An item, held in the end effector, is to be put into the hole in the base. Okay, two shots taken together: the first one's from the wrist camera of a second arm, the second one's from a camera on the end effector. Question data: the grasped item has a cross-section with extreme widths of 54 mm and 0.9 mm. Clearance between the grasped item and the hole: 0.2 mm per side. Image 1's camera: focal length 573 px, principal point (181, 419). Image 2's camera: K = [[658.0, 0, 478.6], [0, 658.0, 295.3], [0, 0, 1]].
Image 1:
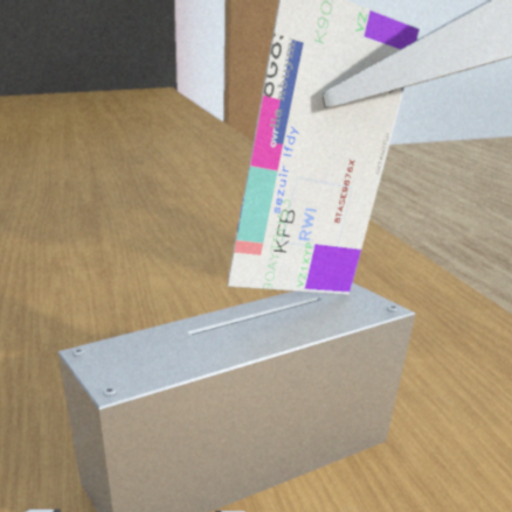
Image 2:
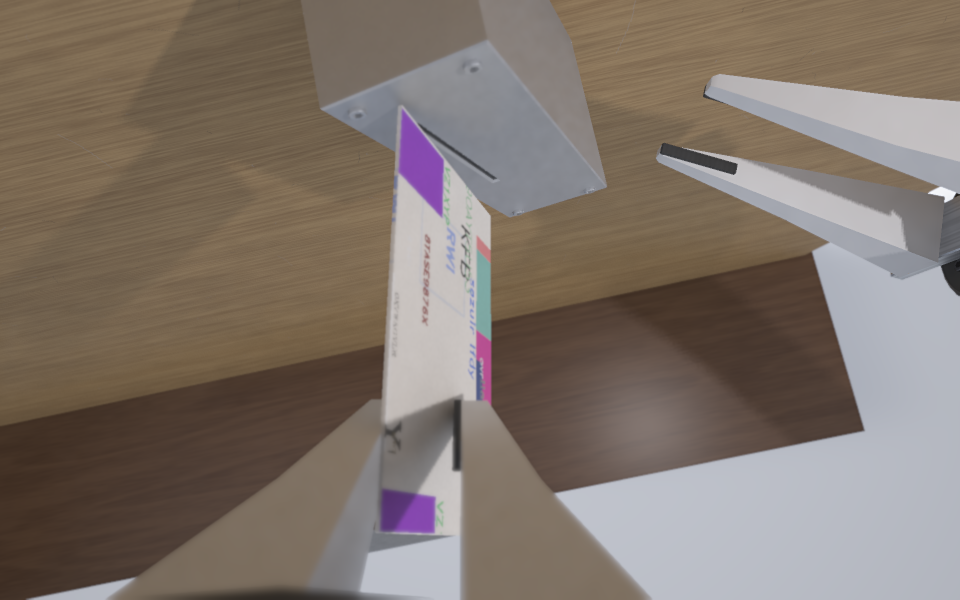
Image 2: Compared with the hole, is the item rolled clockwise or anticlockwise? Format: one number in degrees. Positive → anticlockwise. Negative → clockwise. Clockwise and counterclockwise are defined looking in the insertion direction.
-2
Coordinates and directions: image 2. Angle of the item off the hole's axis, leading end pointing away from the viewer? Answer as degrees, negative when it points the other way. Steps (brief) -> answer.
If it were straight, the item would be seen about 70° from end-on
It's seen about 58° from end-on
Its tail end leans 70 - 58 = 12° toward the viewer, so its leading end points away from the viewer
Final answer: 12
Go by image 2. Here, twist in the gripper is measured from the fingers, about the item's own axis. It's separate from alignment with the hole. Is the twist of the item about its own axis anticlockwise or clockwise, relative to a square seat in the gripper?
anticlockwise
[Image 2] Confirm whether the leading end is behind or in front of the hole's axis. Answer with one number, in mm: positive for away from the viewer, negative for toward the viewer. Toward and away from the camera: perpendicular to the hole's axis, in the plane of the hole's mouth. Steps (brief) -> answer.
Image 2: leading end at (450, 167), hole at (461, 157)
Image 1: leading end at (291, 290), hole at (258, 315)
Let g be the gap along the axis, d the offset away from image 2's camera, and s the offset to the right in image 2
s ≈ -3.1 mm
In image 2 it looks 2.0 mm out along the axis: 0.93 g + 0.36 d = 2.0
In image 1 it looks 11.4 mm across the axis (right is positive): -0.96 d + 0.27 s = 11.4
Solving: g = 7.1 mm, d = -12.7 mm
Final answer: -12.7
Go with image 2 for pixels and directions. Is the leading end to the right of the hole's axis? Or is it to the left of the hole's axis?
left
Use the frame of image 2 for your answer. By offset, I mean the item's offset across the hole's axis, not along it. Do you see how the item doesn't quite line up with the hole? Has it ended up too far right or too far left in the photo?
It's ended up too far left.
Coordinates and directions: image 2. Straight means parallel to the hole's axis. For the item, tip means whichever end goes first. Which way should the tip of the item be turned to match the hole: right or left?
Left
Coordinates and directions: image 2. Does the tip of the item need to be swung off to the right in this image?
No.
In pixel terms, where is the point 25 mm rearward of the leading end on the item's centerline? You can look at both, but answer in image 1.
(308, 217)
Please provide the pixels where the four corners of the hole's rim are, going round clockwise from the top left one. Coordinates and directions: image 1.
(192, 331), (315, 298), (317, 299), (194, 333)
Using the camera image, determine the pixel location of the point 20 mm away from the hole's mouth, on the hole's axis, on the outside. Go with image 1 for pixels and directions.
(261, 260)
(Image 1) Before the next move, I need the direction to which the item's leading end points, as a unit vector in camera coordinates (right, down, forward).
[-0.15, 0.91, 0.39]
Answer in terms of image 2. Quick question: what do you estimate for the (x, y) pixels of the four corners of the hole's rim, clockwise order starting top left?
(414, 127), (419, 126), (496, 179), (492, 181)
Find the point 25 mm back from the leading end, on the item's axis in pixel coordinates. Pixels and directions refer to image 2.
(449, 259)
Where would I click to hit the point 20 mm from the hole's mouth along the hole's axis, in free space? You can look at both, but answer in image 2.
(475, 227)
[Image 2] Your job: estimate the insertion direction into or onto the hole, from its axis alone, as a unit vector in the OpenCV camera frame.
[-0.20, -0.97, 0.16]
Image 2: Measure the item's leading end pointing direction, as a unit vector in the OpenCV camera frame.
[0.00, -0.94, 0.35]
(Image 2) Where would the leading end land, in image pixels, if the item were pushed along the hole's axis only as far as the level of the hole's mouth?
(445, 141)
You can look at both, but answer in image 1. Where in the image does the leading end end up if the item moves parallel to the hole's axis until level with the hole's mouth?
(290, 308)
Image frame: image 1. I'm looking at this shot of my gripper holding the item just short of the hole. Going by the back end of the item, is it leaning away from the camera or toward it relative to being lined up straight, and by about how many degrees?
Away from the camera, 14°
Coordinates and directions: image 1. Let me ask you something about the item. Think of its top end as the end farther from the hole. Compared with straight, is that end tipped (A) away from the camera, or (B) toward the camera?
A
